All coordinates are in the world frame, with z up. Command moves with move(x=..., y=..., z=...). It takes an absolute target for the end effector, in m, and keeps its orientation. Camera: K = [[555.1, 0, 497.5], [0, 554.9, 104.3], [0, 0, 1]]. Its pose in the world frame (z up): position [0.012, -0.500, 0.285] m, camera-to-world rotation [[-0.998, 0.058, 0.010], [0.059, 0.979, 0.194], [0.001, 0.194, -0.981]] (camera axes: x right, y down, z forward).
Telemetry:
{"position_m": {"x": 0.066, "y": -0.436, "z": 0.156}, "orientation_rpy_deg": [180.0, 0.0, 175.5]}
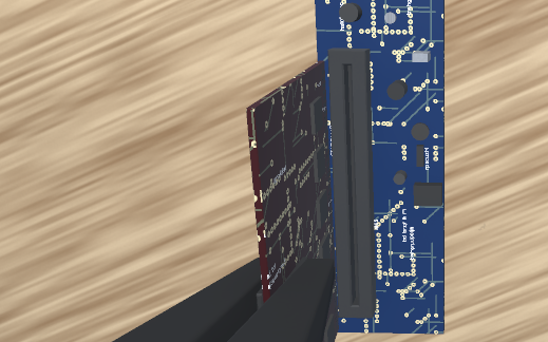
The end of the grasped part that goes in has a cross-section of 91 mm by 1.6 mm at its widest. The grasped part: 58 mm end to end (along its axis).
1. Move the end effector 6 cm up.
move(x=0.066, y=-0.436, z=0.216)
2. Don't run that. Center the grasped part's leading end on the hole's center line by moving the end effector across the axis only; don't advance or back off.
move(x=0.066, y=-0.431, z=0.156)
